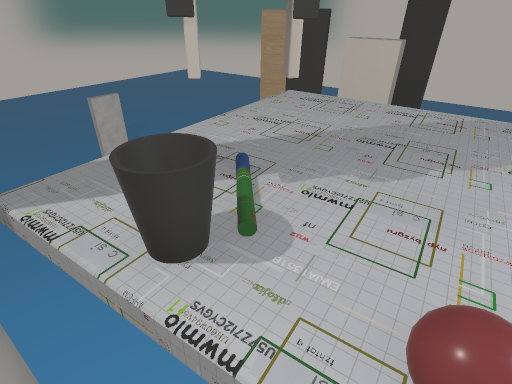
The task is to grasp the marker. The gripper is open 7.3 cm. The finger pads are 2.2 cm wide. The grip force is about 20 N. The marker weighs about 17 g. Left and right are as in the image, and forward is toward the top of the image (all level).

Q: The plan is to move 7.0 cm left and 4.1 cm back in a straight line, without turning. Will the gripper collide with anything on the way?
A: No.
